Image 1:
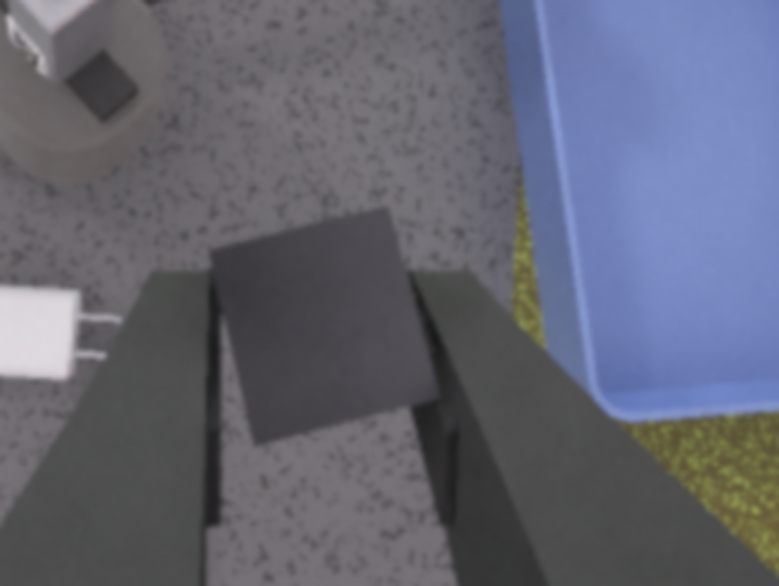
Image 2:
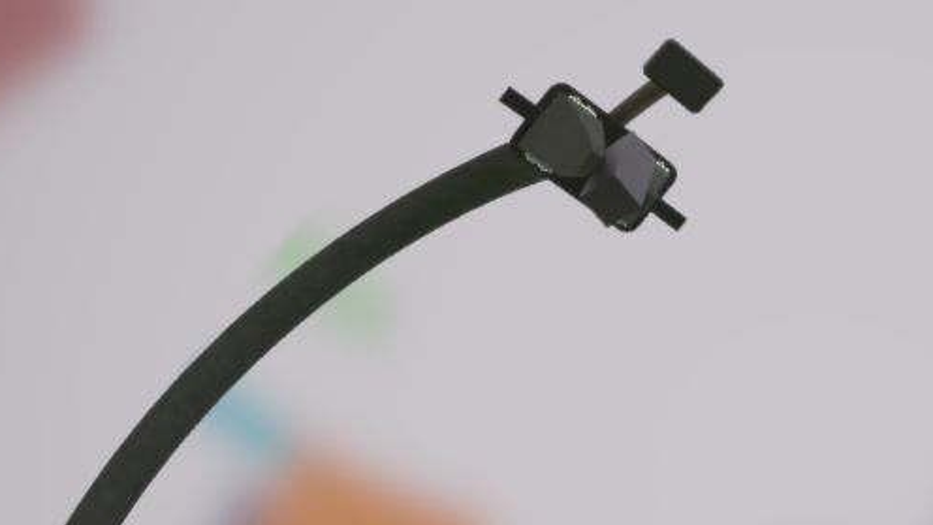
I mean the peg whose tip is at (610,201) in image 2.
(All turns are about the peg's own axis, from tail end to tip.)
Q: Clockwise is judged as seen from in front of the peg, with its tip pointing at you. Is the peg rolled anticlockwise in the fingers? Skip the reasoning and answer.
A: no
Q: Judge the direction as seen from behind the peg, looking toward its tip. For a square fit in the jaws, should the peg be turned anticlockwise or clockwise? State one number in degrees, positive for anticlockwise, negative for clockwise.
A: -14
